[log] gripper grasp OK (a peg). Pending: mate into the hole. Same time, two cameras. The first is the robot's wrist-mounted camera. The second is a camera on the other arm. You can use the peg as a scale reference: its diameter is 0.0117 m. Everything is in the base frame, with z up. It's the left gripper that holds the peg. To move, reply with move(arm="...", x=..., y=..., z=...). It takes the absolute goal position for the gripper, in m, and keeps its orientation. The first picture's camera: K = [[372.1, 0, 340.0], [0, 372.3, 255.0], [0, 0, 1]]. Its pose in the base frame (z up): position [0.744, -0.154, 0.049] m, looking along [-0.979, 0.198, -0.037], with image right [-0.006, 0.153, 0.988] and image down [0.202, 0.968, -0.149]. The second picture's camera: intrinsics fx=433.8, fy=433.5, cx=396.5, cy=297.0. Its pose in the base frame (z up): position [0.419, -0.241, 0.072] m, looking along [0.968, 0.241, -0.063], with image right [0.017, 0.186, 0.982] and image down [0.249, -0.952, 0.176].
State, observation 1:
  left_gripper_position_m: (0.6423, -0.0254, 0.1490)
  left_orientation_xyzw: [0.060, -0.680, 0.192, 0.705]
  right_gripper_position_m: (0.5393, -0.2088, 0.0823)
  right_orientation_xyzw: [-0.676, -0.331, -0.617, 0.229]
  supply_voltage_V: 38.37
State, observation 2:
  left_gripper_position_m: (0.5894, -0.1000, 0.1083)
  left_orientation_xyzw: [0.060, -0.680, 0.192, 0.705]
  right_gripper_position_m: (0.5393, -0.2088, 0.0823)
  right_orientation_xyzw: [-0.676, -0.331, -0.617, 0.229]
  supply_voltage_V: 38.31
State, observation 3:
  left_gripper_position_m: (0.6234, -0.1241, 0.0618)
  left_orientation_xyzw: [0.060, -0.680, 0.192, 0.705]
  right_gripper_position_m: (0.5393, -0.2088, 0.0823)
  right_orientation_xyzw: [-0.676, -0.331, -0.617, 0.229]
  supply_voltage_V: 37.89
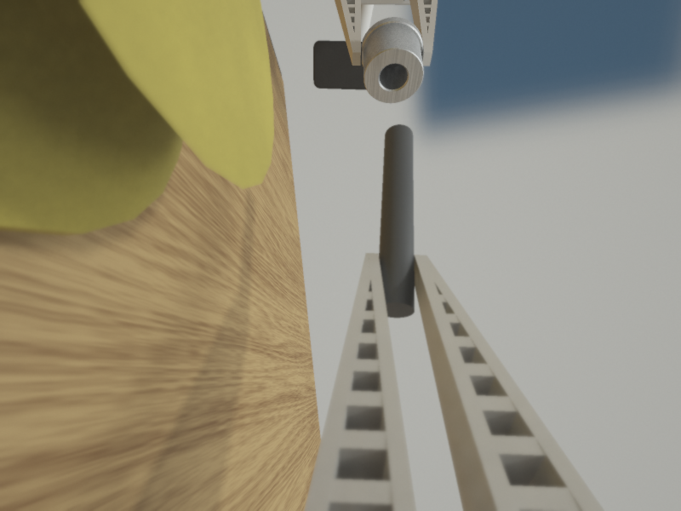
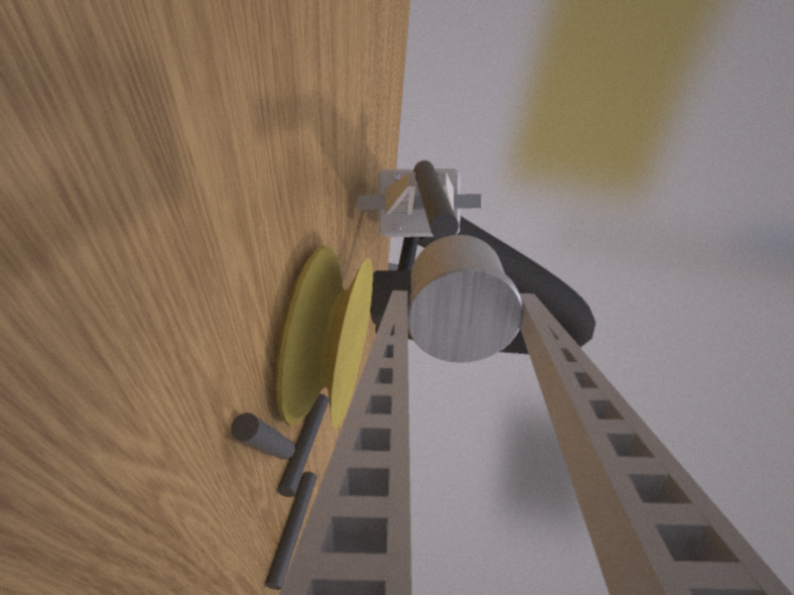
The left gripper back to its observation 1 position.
move(arm="left", x=0.6423, y=-0.0254, z=0.1490)
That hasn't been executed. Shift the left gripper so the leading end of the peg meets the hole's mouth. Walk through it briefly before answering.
Now at (0.6234, -0.1241, 0.0618)
Move by (-0.0307, -0.0295, 0.0056)
x: 0.6234 - 0.0307 = 0.5927
y: -0.1241 - 0.0295 = -0.1536
z: 0.0618 + 0.0056 = 0.0674
Final answer: move(arm="left", x=0.5927, y=-0.1536, z=0.0674)
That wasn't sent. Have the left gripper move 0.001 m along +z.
move(arm="left", x=0.6234, y=-0.1241, z=0.0628)
